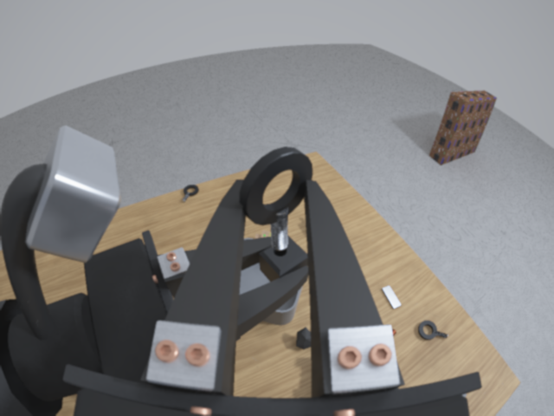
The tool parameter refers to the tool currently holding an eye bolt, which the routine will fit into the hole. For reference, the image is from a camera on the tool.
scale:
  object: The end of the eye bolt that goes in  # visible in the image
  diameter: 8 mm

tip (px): (279,244)
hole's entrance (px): (280,250)
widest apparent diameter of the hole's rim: 14 px
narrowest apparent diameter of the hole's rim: 11 px
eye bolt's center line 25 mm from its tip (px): (278,207)
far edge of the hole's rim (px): (280,245)
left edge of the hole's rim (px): (273,250)
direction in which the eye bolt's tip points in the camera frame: [0.03, 0.70, 0.71]
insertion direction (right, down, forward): [-0.01, 0.70, 0.71]
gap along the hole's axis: 3.00 cm
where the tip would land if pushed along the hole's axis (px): (278,276)
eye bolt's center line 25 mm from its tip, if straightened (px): (281,207)
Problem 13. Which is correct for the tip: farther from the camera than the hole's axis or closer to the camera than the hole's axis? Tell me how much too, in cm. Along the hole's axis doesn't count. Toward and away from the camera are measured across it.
1.77 cm closer
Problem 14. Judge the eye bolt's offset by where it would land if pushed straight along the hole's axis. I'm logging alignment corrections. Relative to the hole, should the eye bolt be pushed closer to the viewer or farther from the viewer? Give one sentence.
It should be pushed farther from the viewer.
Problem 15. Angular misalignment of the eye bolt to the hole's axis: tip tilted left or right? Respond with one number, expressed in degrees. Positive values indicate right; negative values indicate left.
2
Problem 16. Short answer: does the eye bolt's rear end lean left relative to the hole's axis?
yes
